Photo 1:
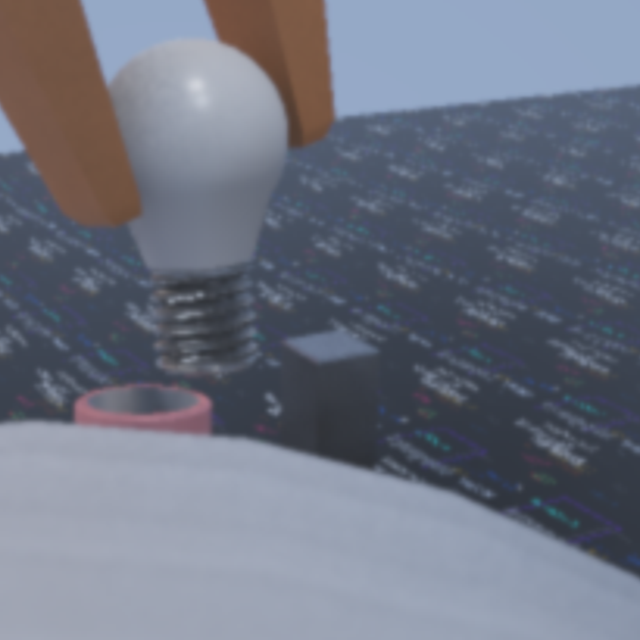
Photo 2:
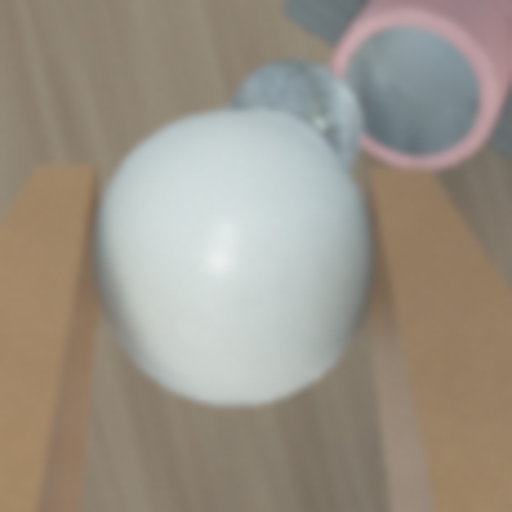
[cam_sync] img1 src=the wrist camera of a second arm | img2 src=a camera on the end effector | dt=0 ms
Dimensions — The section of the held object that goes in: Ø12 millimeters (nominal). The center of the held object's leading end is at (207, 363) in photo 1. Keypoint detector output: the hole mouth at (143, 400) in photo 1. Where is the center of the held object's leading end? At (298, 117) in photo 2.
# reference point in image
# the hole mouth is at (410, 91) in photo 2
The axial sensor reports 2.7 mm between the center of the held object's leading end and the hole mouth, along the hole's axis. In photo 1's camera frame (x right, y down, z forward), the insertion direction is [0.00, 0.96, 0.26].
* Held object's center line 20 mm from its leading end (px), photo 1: (194, 188)
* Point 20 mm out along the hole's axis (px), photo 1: (141, 219)
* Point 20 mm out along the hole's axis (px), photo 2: (356, 186)
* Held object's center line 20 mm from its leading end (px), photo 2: (248, 221)
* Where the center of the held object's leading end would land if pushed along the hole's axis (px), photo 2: (306, 105)
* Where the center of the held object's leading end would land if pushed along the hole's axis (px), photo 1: (206, 386)
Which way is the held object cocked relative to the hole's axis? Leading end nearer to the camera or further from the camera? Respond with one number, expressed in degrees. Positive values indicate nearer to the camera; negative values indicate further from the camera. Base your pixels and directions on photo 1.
-1
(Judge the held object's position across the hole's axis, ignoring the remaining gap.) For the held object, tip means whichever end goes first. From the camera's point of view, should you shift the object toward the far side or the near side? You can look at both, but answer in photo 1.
The near side
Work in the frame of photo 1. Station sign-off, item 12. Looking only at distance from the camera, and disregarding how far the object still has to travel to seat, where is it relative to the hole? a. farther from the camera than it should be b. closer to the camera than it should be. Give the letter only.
a
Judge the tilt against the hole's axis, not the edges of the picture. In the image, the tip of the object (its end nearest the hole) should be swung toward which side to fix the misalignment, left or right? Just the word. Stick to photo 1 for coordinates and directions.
left
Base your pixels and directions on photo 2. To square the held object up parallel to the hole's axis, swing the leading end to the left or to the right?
Right
